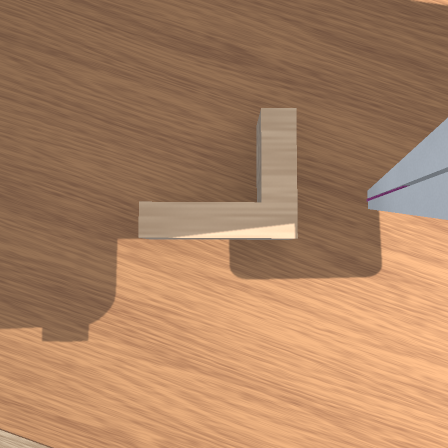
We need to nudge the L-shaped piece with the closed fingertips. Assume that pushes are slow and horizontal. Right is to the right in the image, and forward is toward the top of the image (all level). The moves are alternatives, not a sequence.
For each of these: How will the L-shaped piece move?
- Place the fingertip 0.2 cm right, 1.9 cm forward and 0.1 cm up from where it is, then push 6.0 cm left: It slides, and turns counterclockwise by about 10° (seen from above).
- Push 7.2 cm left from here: It slides along with almost no turn.
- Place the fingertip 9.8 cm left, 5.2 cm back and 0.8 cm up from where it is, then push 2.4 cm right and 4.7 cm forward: It slides along with almost no turn.
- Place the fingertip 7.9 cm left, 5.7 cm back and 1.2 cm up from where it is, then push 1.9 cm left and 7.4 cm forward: It slides, and turns clockwise by about 40° (seen from above).
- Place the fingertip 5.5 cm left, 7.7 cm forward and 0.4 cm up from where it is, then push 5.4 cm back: It slides, and turns clockwise by about 10° (seen from above).
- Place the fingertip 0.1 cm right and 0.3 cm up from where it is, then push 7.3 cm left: It slides along with almost no turn.
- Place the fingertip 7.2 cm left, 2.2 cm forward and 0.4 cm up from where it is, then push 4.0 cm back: It slides along with almost no turn.
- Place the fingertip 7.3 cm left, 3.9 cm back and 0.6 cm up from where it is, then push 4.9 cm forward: It slides along with almost no turn.
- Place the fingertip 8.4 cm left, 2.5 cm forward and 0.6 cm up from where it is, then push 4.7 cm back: It slides, and turns counterclockwise by about 15° (seen from above).
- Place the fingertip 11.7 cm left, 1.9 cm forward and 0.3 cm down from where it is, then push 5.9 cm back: It slides, and turns counterclockwise by about 40° (seen from above).
